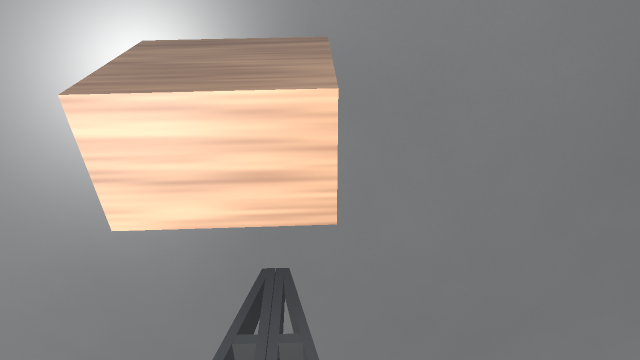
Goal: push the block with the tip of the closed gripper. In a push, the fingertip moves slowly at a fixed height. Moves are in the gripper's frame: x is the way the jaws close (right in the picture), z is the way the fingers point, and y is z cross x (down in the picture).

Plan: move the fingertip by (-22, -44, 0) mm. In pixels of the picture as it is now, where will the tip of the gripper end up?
(172, 146)

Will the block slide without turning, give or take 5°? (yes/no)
no

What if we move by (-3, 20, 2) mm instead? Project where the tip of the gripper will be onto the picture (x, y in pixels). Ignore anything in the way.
(270, 315)
